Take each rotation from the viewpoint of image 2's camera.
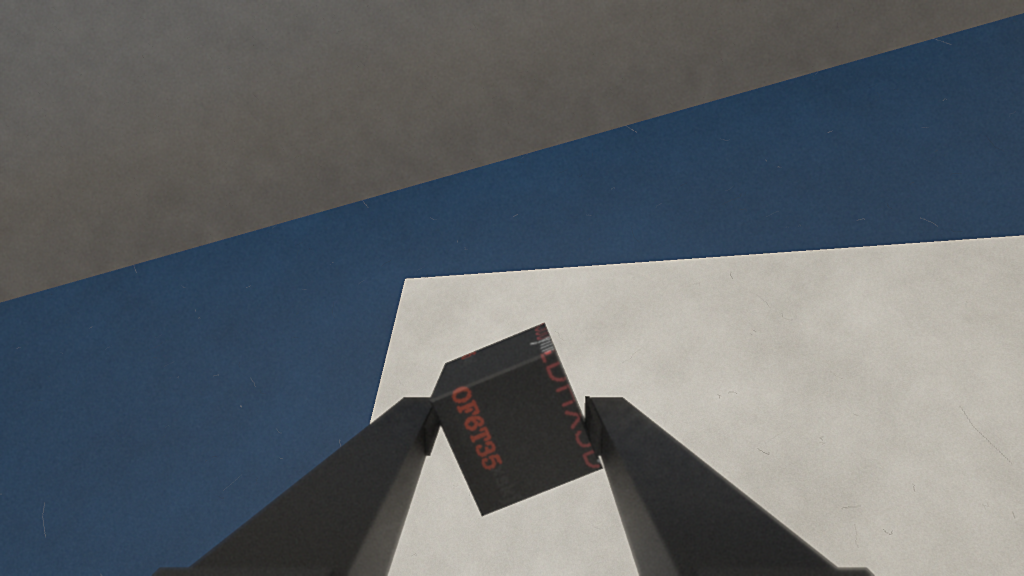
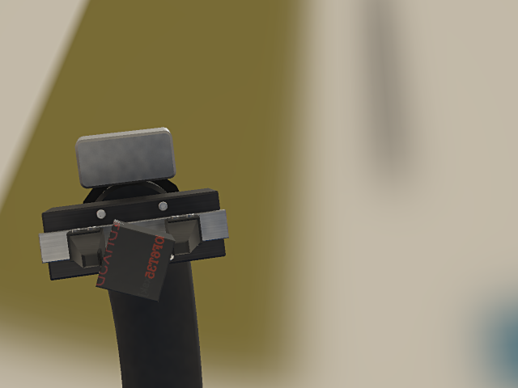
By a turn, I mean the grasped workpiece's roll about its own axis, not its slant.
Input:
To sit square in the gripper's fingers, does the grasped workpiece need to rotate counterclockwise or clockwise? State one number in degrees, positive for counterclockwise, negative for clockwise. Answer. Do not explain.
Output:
23
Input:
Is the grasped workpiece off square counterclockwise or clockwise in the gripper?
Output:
clockwise
